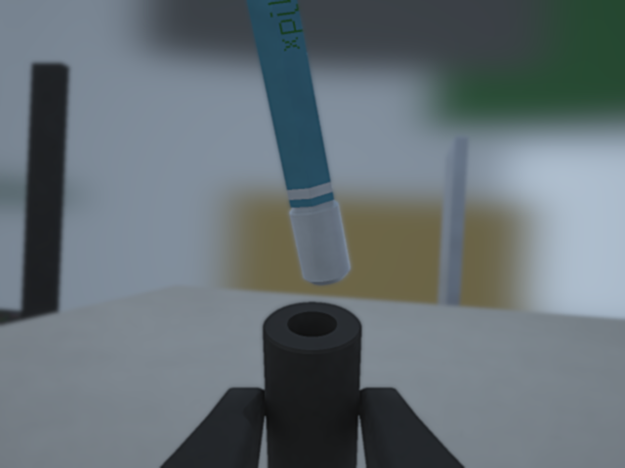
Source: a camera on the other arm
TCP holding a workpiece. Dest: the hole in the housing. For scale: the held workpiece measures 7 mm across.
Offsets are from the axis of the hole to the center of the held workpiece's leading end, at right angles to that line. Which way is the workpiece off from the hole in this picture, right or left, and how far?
Right, 2 mm

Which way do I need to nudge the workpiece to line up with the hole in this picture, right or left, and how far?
Left, 2 mm

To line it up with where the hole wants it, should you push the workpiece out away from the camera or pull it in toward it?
Push out

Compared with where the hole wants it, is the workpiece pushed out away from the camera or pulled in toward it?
Pulled in

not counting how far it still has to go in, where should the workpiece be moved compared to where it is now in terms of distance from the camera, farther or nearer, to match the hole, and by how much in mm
farther, 1 mm

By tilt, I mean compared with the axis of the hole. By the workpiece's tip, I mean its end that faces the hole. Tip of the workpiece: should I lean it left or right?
Left.

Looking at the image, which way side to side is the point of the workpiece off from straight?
Right

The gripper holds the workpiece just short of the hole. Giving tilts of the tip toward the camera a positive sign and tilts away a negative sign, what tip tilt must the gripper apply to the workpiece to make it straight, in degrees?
-4°

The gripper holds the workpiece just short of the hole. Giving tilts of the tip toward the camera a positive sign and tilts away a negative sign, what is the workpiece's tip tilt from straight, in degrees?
+4°
